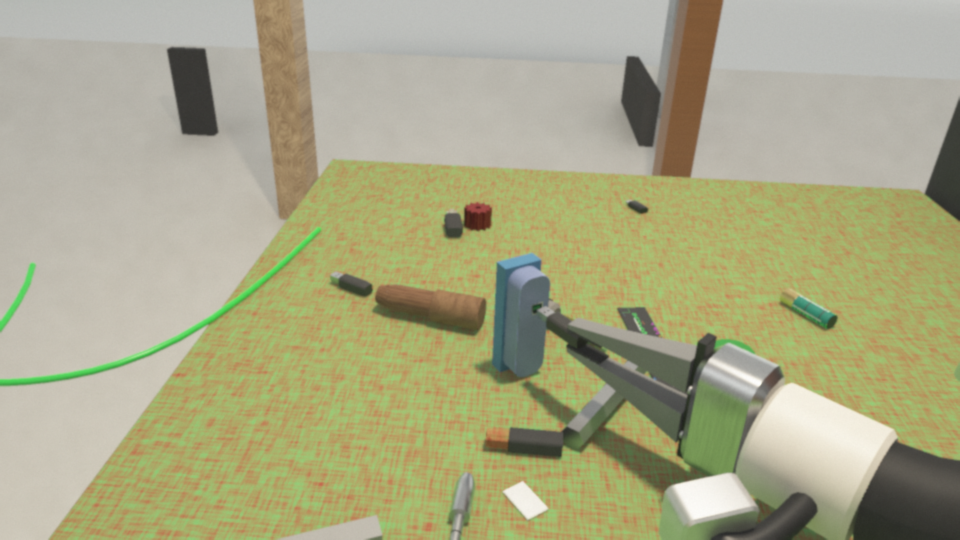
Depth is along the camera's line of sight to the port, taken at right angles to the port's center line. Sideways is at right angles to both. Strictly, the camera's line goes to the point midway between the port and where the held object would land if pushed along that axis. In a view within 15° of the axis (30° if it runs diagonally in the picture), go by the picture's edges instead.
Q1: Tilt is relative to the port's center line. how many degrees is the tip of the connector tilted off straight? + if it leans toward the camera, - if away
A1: +4°
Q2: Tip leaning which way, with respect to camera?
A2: Toward the camera.
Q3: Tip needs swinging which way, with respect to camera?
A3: Away from the camera.
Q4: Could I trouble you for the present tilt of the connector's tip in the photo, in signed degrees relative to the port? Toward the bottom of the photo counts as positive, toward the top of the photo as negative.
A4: +4°
